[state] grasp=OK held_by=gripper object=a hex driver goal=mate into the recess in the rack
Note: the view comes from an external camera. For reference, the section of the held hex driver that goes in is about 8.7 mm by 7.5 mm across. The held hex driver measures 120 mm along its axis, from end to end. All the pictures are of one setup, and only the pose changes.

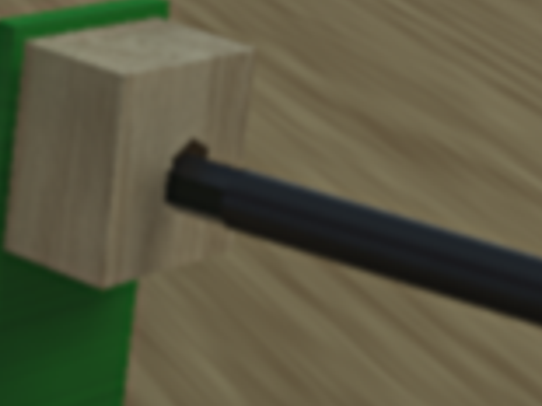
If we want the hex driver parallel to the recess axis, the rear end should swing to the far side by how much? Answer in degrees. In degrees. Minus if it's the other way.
-5

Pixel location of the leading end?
[178, 181]

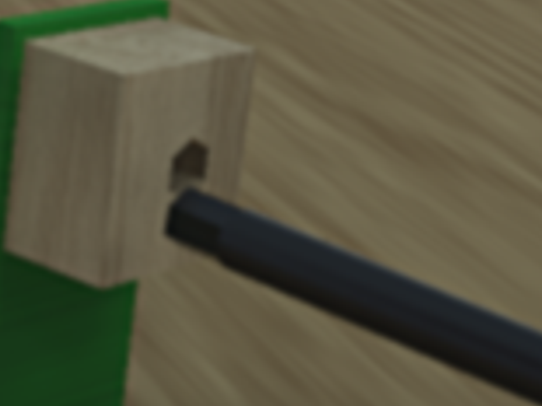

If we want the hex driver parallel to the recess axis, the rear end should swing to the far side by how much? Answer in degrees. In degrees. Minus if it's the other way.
-1

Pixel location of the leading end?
[180, 214]

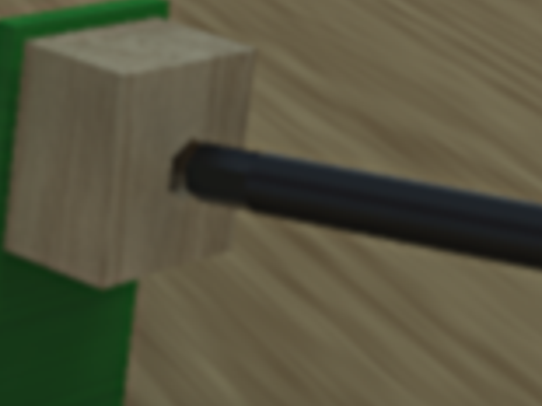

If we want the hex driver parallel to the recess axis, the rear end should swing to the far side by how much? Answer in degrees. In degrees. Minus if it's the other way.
-7

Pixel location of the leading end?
[197, 170]

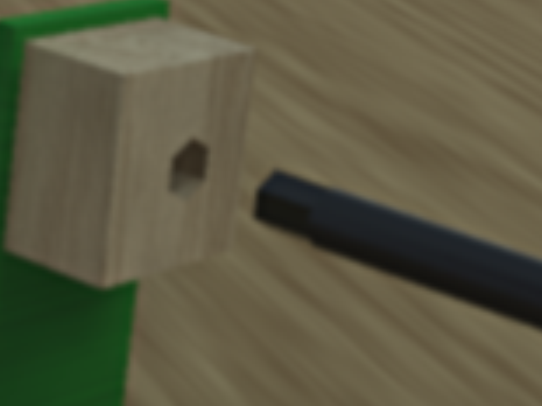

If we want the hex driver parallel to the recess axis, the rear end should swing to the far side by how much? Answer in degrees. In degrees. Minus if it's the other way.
0

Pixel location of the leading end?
[268, 197]

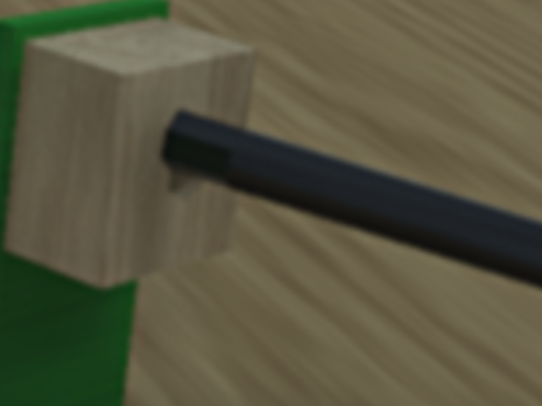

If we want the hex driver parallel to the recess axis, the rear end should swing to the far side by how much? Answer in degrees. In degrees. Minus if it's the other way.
-21

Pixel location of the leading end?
[170, 137]

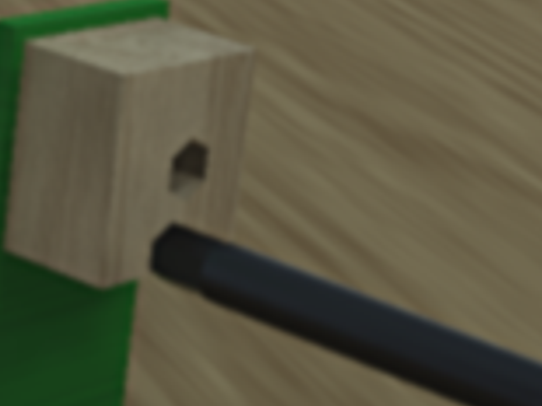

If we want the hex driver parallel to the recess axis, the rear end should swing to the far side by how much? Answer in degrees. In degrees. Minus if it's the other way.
1

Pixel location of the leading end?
[165, 250]

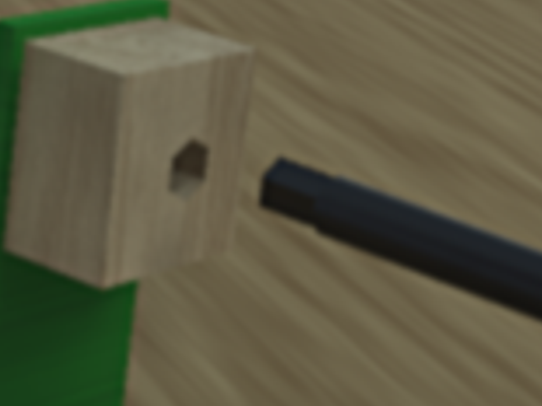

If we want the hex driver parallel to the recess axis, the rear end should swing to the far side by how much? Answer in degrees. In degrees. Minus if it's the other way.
-1

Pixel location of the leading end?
[273, 183]

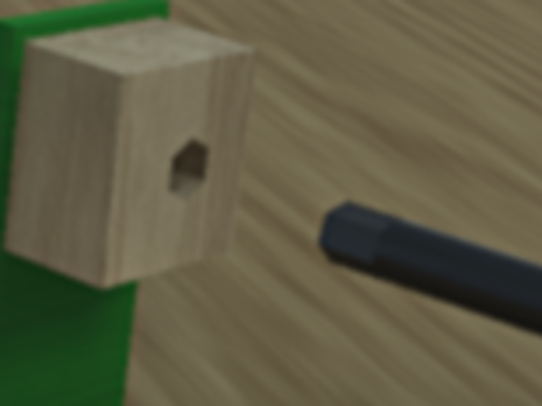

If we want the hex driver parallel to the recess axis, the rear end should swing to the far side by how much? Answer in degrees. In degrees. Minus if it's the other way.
4

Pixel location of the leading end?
[335, 230]
